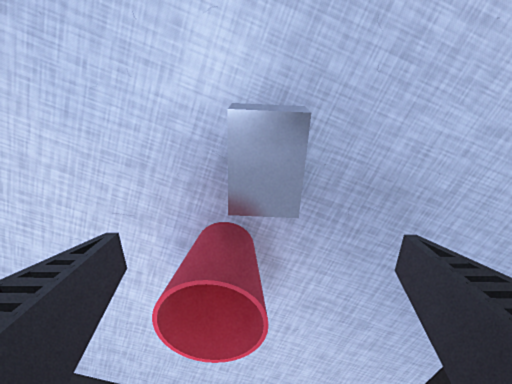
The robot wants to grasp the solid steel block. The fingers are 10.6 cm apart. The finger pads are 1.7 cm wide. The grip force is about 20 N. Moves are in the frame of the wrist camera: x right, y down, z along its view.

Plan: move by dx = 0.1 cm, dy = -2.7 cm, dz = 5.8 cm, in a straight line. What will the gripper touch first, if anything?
Nothing
